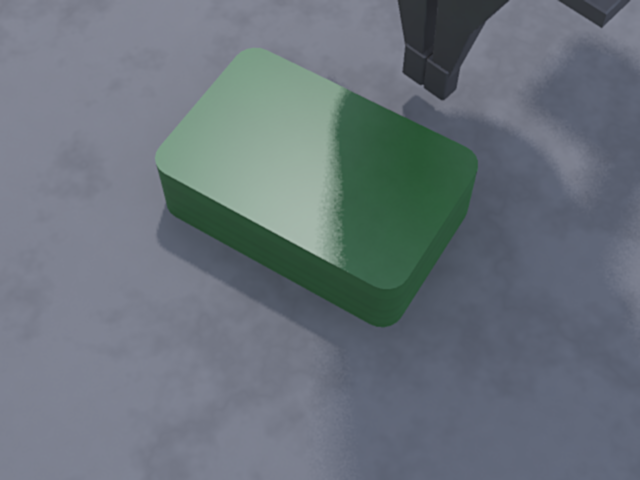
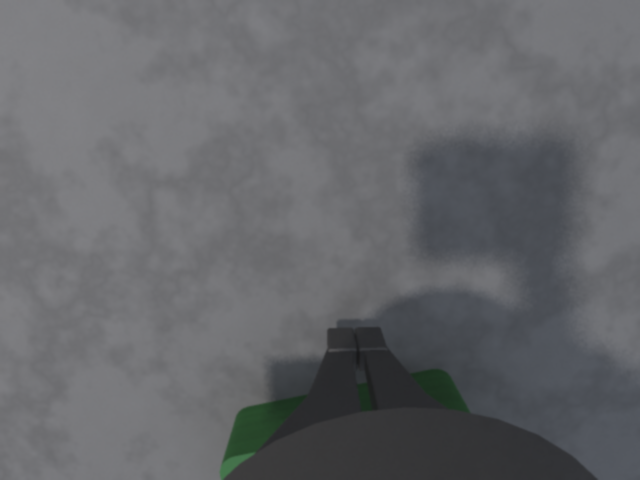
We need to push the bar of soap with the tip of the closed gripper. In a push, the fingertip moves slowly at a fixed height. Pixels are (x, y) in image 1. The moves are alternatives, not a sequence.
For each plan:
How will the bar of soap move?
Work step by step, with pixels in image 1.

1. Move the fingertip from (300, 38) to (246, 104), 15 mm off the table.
Center of mass: (316, 182)
Looking along the push, its line passes 35 mm right of the center of mass.
Pushing on the right turns it counterclockwise.
Answer: It slides, and turns counterclockwise by about 15° (seen from above).

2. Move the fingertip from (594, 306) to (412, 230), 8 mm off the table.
Center of mass: (316, 182)
The line of the push goes through the center of mass.
That leaves almost no lever to turn it.
Answer: It slides along with almost no turn.
